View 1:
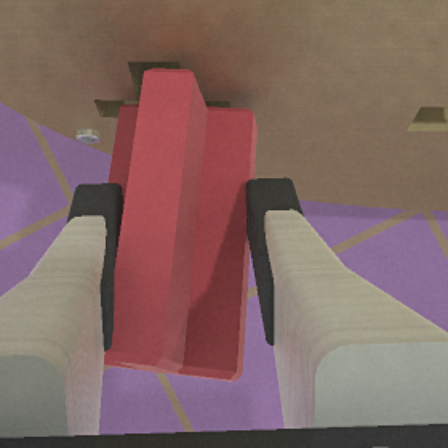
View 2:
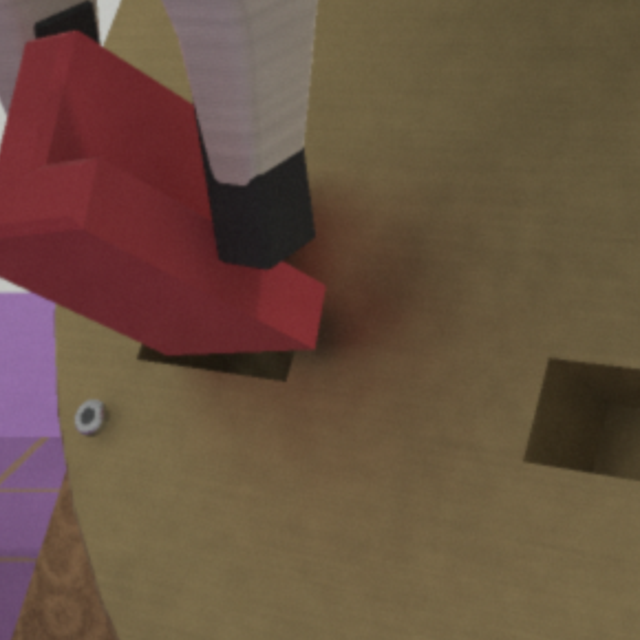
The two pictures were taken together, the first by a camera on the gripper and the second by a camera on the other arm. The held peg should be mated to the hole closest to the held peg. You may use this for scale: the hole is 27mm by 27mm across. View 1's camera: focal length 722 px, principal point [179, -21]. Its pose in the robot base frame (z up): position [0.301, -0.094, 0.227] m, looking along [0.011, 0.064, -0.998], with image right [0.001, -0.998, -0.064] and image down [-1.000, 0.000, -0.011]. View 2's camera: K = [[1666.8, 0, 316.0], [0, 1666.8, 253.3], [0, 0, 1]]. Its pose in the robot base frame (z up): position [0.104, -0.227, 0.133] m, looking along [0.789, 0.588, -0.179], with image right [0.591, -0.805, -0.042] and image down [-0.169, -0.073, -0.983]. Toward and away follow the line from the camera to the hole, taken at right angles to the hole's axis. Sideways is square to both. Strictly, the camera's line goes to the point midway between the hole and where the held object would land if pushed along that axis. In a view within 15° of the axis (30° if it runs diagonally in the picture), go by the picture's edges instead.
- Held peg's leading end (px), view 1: [182, 94]
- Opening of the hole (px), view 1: [159, 92]
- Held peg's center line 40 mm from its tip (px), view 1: [154, 327]
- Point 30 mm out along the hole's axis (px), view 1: [150, 255]
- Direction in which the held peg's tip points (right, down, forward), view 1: [0.11, -0.86, 0.50]
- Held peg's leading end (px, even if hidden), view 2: [261, 264]
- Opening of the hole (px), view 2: [236, 279]
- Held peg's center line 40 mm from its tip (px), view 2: [56, 150]
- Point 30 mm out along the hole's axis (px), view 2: [102, 194]
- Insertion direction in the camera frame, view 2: [0.53, 0.37, 0.77]
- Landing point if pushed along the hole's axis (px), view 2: [266, 267]
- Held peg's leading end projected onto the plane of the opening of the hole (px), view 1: [182, 88]

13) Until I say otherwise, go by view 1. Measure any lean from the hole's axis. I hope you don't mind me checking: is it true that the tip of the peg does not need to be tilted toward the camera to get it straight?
Yes

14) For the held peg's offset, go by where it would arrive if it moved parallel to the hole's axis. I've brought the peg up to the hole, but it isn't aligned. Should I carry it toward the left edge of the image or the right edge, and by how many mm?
The left edge, 4 mm

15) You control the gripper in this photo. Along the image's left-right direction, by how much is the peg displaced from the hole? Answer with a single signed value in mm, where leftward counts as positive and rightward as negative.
-4 mm

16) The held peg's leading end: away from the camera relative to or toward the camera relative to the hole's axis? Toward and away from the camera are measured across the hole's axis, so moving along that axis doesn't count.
Toward

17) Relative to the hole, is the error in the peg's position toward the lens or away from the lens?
Toward the lens

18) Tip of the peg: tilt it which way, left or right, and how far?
4° to the left

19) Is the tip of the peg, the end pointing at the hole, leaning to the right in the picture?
Yes

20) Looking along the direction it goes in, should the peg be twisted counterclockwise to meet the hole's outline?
No.

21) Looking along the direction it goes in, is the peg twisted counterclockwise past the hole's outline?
Yes.
